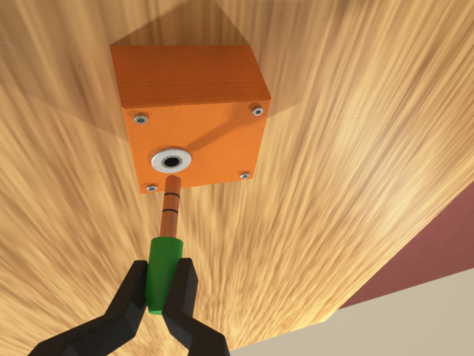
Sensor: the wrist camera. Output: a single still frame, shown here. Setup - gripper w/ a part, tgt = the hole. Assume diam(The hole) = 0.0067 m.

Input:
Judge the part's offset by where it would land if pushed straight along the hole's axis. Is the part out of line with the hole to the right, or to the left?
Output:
left
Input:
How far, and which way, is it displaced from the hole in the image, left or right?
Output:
1 mm left
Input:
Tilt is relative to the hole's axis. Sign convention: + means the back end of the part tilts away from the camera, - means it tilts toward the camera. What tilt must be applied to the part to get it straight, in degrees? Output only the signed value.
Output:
-3
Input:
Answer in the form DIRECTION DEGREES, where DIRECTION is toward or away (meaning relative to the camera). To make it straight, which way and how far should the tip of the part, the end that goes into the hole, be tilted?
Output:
away 3
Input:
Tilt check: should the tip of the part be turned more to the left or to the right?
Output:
left
